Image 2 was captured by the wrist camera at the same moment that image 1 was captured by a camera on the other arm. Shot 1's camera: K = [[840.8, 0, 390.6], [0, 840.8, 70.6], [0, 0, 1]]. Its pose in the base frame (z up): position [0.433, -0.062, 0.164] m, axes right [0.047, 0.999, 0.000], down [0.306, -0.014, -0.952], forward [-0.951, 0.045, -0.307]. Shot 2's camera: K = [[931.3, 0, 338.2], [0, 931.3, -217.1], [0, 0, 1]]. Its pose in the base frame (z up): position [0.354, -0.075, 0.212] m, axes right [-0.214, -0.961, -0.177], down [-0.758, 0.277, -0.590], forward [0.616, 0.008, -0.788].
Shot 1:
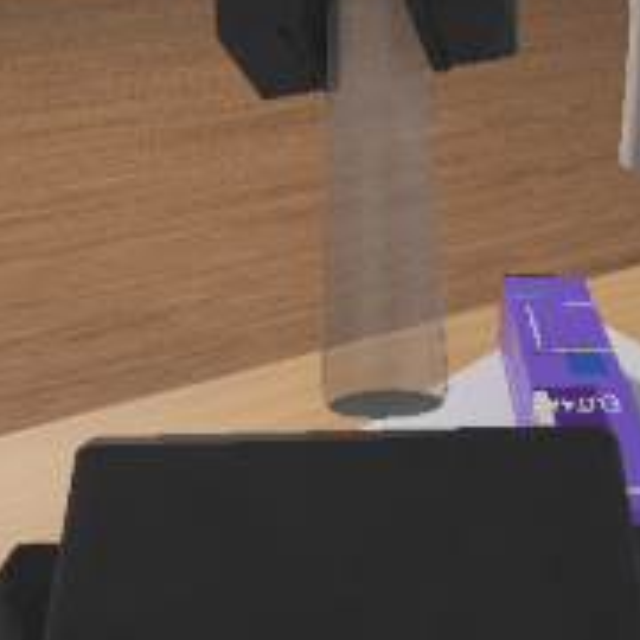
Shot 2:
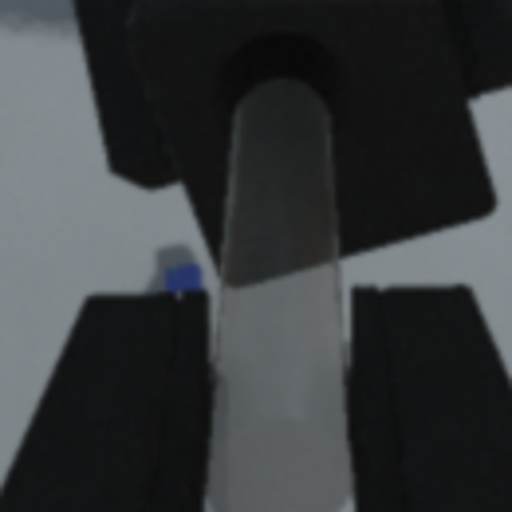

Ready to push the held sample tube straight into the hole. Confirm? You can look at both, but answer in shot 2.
Yes. It's lined up and straight, so push it straight in.
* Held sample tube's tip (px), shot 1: (385, 405)
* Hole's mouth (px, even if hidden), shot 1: (387, 466)
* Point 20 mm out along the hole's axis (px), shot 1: (380, 193)
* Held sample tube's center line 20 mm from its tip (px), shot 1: (379, 151)
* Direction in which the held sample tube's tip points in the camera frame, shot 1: [0.03, 0.82, -0.57]
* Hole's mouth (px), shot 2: (281, 93)
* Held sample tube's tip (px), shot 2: (281, 116)
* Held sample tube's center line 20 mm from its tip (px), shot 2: (280, 277)
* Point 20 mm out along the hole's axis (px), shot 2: (280, 239)
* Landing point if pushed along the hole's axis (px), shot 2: (281, 93)
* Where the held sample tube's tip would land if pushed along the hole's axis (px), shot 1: (387, 466)
